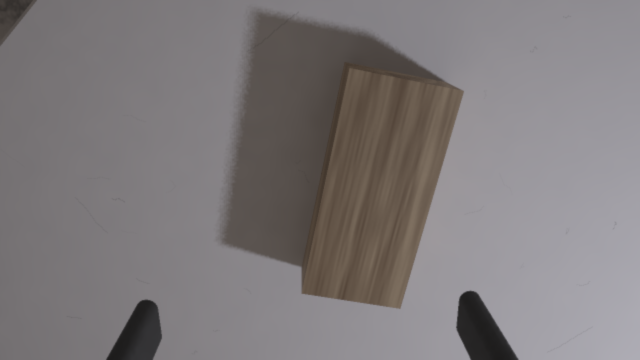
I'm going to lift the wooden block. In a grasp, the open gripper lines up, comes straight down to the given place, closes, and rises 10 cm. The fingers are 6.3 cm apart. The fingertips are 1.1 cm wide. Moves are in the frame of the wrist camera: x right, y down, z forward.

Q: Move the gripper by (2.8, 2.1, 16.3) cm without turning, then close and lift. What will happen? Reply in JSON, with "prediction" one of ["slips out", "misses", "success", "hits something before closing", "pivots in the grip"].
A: {"prediction": "hits something before closing"}
